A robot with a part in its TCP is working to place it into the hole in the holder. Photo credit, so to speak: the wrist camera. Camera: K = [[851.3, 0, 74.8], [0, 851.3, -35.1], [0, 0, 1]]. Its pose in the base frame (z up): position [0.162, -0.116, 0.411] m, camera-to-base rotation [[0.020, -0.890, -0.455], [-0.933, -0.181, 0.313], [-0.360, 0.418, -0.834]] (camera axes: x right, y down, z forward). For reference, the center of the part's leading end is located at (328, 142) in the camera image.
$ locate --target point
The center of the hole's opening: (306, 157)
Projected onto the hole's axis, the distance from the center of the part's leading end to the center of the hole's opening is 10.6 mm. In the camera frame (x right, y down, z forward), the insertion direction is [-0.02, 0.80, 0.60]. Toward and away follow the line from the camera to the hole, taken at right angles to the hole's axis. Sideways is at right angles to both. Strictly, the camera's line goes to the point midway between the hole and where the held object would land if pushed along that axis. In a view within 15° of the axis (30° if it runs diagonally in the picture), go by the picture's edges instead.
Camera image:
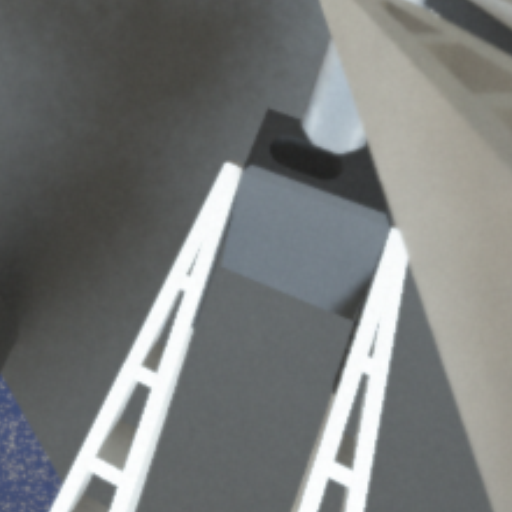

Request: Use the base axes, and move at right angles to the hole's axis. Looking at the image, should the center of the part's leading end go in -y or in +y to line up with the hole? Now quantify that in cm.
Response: +y, 0.33 cm
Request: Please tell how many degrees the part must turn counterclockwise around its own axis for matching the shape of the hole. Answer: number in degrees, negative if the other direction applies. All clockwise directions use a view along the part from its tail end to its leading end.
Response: -1
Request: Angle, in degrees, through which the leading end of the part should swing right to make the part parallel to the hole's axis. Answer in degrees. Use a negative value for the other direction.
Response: 3
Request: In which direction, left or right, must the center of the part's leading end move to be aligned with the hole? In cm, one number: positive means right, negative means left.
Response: -0.35
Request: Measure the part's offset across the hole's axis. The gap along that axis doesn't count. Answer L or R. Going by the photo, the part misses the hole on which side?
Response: R
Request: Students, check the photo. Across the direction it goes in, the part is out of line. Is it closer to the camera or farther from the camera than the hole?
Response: Closer
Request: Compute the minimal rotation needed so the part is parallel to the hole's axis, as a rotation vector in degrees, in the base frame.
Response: [0, 1, 3]
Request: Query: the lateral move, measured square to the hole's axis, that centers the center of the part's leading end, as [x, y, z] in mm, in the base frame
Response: [0.9, 3.3, -3.9]
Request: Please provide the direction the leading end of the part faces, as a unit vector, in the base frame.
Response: [-0.98, 0.11, -0.19]
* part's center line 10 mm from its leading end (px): (340, 110)
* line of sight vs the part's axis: 43°
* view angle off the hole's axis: 43°
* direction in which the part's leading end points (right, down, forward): [-0.05, 0.77, 0.63]
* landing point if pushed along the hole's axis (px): (318, 175)
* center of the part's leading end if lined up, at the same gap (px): (315, 124)
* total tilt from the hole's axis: 3°
